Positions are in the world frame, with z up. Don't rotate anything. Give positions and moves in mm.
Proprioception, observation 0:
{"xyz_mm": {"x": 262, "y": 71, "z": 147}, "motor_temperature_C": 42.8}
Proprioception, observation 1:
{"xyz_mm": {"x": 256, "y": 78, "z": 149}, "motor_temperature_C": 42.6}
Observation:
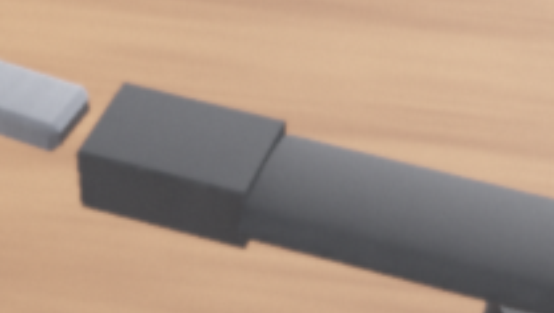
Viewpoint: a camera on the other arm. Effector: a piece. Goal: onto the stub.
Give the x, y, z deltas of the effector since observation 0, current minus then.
{"x": -6, "y": 7, "z": 2}
